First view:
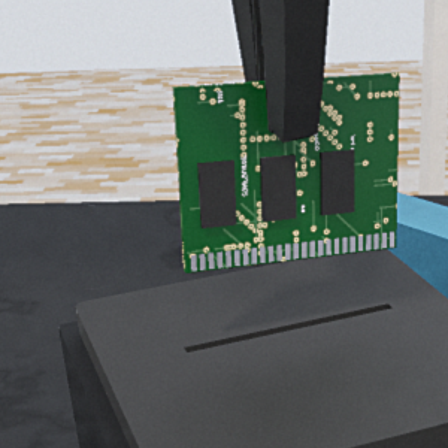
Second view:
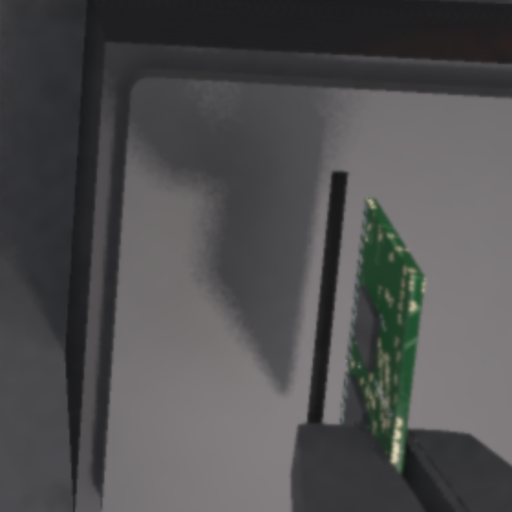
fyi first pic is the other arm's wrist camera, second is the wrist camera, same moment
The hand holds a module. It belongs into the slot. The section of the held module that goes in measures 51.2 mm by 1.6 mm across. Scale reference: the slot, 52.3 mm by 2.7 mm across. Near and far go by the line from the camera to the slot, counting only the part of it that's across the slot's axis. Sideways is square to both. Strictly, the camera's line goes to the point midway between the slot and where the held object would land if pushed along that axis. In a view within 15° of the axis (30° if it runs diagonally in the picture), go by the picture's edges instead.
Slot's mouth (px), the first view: (291, 327)
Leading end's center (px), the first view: (293, 259)
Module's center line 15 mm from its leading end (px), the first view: (291, 194)
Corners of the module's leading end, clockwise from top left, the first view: (186, 271), (391, 246), (394, 248), (188, 273)
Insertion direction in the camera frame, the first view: [0.04, 0.86, 0.51]
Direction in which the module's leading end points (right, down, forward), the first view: [0.02, 0.92, 0.38]
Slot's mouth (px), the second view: (325, 315)
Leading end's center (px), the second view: (352, 353)
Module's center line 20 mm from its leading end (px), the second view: (371, 405)
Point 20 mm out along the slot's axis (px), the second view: (356, 368)
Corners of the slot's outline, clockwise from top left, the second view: (331, 170), (348, 171), (319, 453), (303, 452)
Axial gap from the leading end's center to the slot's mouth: 0.017 m
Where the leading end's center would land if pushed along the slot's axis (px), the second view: (326, 308)
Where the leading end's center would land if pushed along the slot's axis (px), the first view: (295, 326)

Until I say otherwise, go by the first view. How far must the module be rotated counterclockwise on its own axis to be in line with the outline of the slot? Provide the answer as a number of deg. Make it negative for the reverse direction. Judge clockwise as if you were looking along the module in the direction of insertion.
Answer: 1

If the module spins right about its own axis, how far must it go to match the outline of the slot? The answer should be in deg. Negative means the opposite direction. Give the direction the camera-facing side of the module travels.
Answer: 1

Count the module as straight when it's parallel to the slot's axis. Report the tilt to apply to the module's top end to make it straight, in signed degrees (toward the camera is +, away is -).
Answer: +8°

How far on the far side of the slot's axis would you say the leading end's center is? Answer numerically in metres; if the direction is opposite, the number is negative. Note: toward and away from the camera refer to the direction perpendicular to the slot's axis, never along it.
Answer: 0.000

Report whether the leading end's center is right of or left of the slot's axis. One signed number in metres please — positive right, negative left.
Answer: 0.001

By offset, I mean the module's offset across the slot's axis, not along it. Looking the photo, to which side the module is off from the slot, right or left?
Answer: Right

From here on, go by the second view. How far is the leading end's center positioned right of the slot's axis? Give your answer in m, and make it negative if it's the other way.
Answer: 0.001
